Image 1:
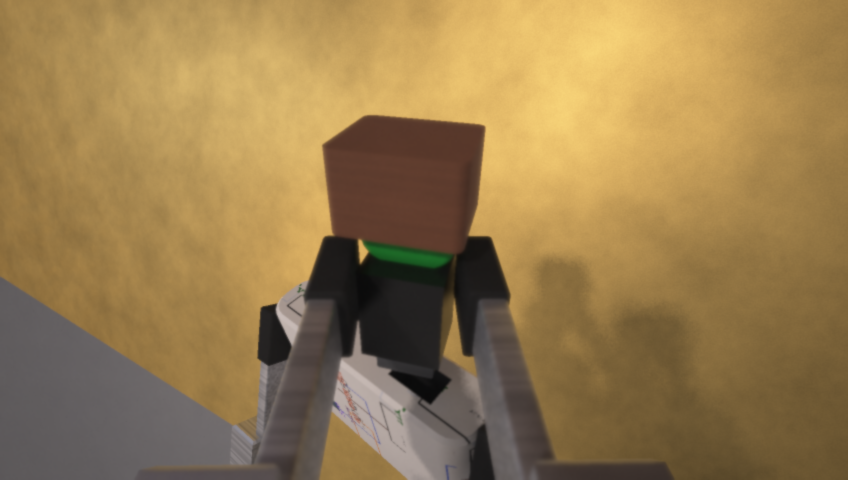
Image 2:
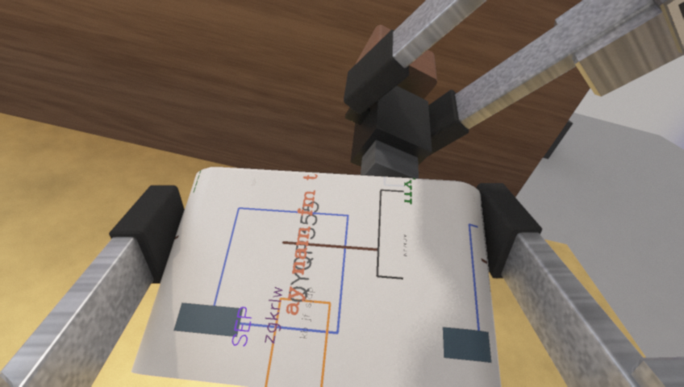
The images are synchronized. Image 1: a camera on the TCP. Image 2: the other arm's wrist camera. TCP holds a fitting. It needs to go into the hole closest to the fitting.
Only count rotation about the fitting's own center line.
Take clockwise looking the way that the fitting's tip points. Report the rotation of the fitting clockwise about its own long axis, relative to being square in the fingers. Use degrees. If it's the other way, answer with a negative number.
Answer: 16
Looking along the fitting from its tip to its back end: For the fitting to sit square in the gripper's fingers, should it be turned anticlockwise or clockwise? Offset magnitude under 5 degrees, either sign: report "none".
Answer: Clockwise
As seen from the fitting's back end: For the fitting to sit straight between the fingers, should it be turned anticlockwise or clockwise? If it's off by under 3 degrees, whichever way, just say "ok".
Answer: Anticlockwise
